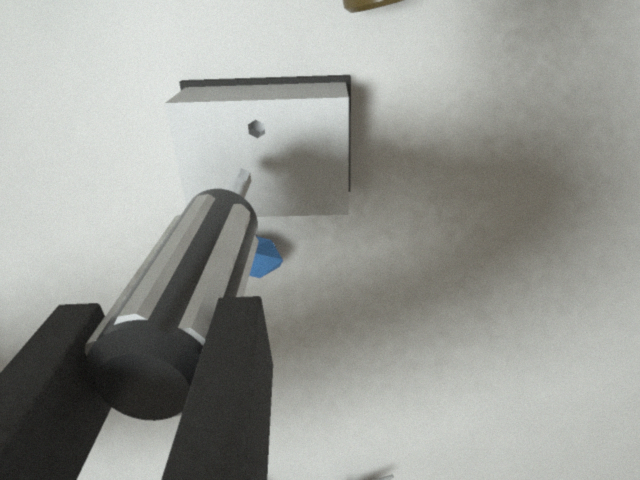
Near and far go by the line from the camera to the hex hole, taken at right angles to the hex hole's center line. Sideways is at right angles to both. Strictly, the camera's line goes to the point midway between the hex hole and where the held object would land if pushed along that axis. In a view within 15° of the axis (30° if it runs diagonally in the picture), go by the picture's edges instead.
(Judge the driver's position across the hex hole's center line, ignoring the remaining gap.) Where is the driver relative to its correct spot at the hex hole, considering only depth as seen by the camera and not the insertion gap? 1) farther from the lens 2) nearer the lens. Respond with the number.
1

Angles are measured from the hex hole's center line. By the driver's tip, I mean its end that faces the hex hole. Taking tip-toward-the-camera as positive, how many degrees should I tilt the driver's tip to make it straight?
2 degrees

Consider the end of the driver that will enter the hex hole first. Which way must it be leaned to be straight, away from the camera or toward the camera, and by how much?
Toward the camera, 2°

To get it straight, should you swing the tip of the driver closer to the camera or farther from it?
closer
